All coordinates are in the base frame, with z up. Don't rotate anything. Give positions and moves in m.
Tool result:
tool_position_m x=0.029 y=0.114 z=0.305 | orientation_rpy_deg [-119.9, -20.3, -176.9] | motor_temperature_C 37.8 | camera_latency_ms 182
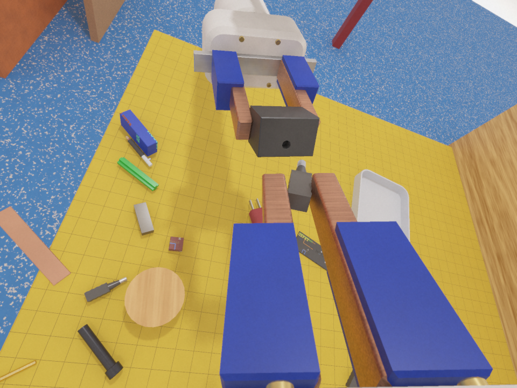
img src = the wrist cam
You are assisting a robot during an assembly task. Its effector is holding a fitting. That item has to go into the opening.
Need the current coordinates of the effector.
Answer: x=0.029 y=0.114 z=0.305

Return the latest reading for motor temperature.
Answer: 37.8 C
